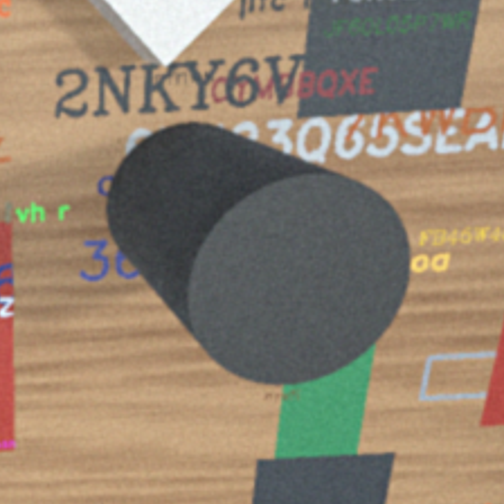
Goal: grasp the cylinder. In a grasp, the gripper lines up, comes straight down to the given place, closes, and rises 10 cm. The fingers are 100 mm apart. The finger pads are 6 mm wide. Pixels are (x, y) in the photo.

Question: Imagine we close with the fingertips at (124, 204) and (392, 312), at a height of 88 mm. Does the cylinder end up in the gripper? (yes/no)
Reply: yes
